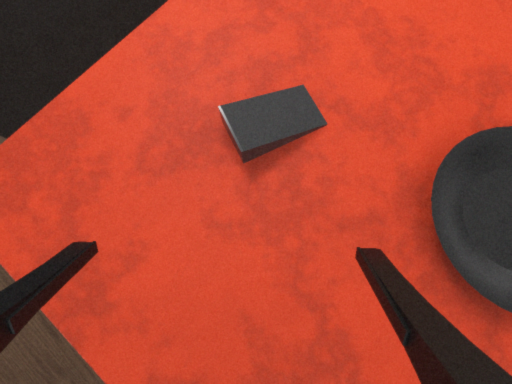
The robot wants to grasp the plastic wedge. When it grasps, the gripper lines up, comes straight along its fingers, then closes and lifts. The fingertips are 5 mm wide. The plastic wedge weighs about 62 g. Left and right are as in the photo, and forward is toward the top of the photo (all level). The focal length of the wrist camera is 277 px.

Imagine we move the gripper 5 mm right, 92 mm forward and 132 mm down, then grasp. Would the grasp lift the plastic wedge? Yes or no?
No

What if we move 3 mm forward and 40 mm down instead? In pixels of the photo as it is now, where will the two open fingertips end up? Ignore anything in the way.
(143, 244) and (328, 248)

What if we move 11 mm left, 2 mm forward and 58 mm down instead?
(137, 248) and (302, 252)

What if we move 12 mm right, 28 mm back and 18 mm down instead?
(141, 319) and (378, 326)

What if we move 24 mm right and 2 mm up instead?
(160, 246) and (426, 252)

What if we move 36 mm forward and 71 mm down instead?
(167, 197) and (314, 200)

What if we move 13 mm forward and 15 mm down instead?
(121, 219) and (341, 223)

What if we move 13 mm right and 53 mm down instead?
(174, 252) and (347, 256)
